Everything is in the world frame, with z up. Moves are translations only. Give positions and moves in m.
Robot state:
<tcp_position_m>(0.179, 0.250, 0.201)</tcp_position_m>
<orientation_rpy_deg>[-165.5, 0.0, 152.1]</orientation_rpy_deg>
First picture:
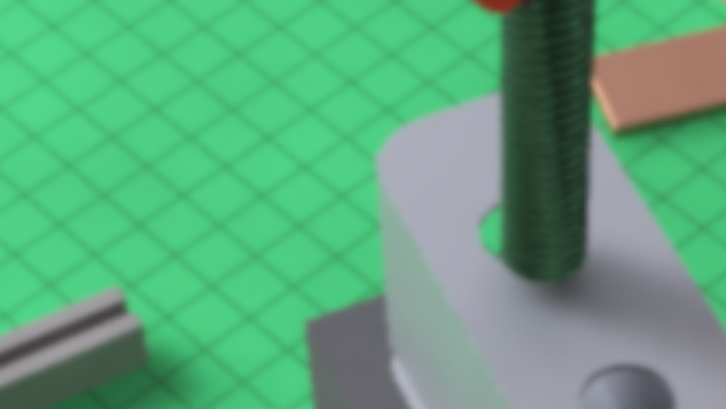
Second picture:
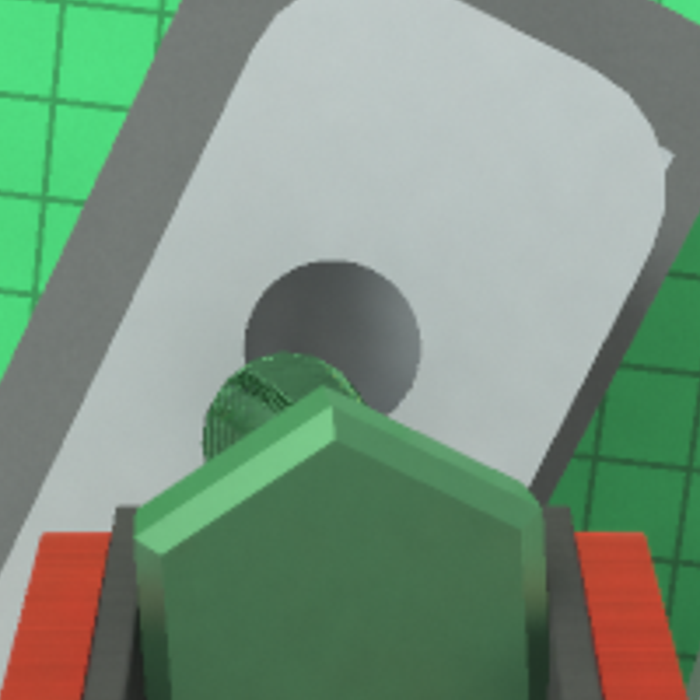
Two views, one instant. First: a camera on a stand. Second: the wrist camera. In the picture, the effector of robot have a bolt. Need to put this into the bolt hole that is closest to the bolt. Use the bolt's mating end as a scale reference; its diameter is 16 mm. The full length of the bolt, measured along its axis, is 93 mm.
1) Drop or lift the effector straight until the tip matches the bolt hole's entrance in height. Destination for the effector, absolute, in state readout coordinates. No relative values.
(0.179, 0.250, 0.198)

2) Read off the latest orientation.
[-165.5, 0.0, 152.1]
